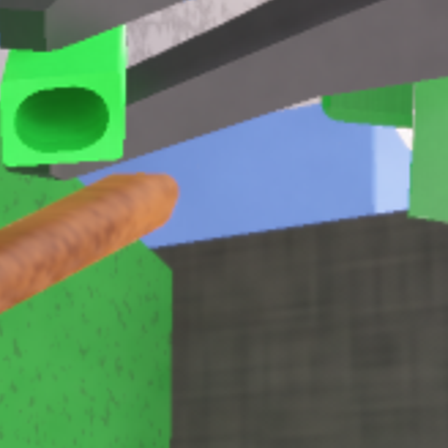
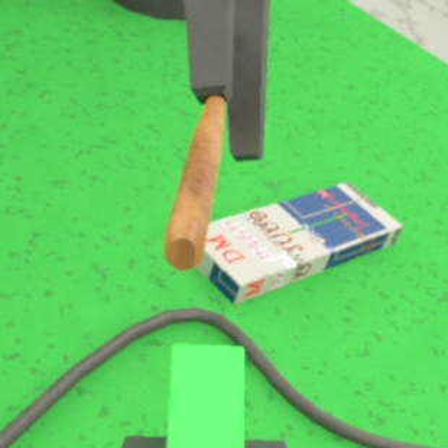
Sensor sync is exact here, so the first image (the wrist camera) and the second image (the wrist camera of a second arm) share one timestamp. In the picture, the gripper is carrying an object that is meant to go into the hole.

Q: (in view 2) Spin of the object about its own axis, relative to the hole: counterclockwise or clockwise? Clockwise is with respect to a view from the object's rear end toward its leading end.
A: counterclockwise
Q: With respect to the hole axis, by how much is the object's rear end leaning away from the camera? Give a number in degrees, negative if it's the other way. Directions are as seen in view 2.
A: 30
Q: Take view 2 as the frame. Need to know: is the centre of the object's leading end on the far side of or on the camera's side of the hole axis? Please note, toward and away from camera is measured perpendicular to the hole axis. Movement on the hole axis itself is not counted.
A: camera's side
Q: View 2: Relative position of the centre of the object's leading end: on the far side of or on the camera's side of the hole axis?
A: camera's side
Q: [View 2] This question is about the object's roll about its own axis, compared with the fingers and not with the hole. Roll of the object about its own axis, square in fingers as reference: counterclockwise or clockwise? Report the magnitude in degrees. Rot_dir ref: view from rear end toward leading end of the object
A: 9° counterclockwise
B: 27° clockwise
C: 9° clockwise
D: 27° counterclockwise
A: D
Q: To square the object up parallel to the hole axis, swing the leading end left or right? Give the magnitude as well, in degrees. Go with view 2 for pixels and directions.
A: 3° right
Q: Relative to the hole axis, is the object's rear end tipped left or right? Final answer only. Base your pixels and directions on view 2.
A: right
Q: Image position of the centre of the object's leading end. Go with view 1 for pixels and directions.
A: (155, 190)
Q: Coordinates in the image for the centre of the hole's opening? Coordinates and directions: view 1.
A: (61, 120)
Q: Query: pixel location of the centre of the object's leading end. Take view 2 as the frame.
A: (182, 254)
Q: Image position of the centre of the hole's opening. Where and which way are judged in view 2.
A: (207, 368)
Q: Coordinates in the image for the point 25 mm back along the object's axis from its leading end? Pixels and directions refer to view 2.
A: (195, 195)
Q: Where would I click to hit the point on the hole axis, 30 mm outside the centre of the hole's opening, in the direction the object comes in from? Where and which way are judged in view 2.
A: (212, 202)
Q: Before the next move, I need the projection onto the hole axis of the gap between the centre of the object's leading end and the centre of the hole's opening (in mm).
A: 13
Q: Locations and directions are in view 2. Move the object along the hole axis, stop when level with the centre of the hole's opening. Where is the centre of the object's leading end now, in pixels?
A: (177, 332)
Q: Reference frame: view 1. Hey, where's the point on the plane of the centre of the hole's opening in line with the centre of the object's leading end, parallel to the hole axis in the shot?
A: (155, 149)
